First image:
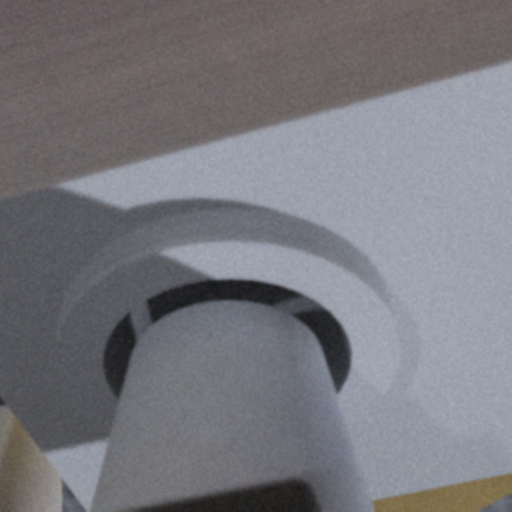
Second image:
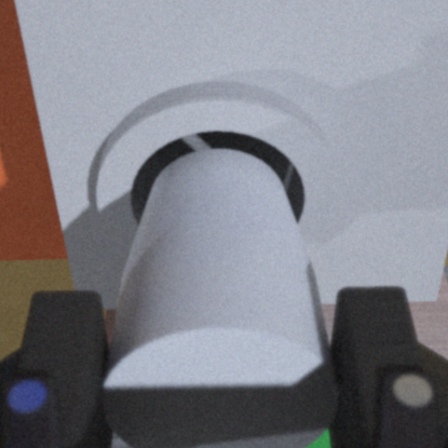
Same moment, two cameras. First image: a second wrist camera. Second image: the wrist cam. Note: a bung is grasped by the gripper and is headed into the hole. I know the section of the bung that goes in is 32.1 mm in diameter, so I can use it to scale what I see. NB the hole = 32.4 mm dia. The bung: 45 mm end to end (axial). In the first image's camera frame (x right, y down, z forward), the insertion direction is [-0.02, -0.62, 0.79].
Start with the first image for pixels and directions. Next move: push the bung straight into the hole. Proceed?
Yes. It's lined up and straight, so push it straight in.
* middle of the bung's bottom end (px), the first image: (227, 366)
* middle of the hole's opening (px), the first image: (227, 365)
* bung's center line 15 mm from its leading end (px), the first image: (230, 468)
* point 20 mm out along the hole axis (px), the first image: (232, 505)
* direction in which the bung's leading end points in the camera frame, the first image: [-0.02, -0.62, 0.79]
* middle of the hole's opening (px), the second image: (217, 202)
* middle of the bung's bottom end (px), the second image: (217, 203)
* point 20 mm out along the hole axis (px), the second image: (218, 279)
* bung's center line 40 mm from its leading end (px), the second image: (220, 377)
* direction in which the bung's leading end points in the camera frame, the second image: [-0.01, -0.66, 0.75]
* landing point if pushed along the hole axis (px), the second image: (217, 202)
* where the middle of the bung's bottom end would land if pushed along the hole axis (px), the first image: (227, 365)
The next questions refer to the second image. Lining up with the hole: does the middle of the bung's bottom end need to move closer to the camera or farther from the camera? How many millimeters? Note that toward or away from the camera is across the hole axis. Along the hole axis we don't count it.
closer, 0.1 mm
